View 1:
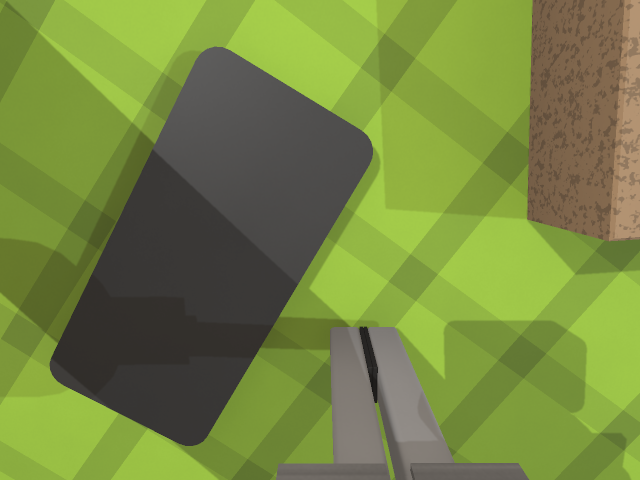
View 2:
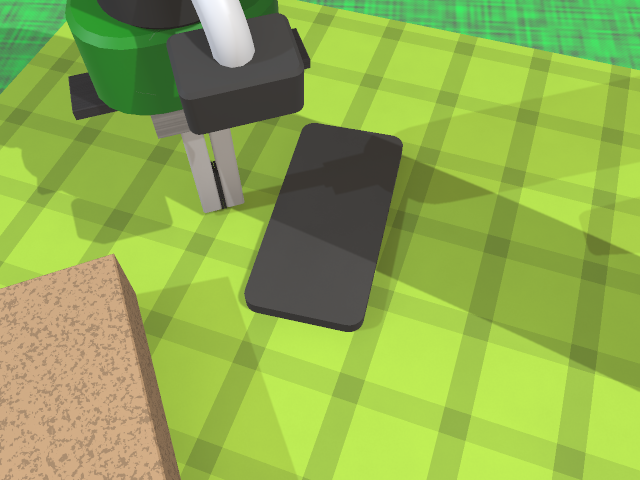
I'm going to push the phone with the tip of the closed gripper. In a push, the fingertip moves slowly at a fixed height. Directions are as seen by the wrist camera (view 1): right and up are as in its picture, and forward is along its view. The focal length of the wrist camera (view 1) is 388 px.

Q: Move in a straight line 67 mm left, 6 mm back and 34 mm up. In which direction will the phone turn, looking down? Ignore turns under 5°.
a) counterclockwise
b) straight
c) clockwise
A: b

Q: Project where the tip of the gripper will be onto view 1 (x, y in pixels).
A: (178, 249)

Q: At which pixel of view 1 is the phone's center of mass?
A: (205, 263)
